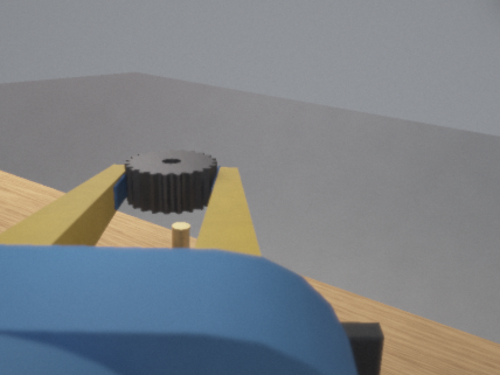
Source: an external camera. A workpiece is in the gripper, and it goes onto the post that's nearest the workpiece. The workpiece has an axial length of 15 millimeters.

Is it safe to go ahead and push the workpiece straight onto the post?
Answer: Not yet. Tilt the workpiece's upper end 2 degrees right, pivoting on its bottom. Shift the workpiece 3 mm right. Then push it straight on.
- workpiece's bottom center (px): (172, 198)
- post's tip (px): (181, 225)
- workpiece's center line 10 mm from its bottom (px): (171, 173)
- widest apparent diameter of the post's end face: 18 px
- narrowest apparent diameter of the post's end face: 7 px
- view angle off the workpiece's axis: 70 degrees
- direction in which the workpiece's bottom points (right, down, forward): [-0.03, 0.94, 0.33]
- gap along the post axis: 11 mm
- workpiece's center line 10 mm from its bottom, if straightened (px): (173, 173)
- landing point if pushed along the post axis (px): (172, 225)
